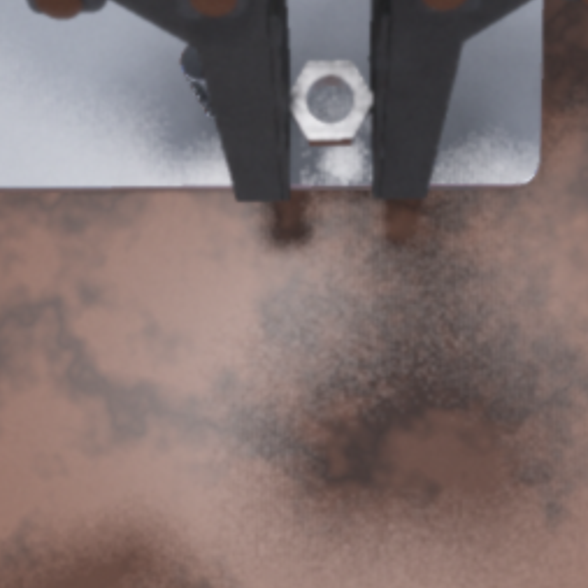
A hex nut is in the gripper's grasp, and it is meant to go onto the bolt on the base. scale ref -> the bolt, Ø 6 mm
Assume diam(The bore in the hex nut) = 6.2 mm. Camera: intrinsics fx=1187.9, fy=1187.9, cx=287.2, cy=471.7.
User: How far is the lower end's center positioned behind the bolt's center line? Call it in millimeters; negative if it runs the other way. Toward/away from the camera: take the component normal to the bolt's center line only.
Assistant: -14.5
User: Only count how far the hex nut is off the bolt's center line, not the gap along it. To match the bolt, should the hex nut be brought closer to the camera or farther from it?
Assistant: Farther
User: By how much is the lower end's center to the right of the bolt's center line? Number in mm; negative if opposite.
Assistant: +14.6
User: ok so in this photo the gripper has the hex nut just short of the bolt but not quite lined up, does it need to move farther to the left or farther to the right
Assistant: farther to the left
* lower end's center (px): (330, 110)
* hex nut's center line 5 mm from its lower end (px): (330, 99)
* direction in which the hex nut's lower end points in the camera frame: [0.04, -0.04, 1.00]
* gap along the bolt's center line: 8.8 mm
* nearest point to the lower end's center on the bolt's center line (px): (191, 40)
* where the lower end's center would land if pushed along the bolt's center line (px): (332, 126)
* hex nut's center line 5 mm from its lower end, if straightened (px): (328, 99)
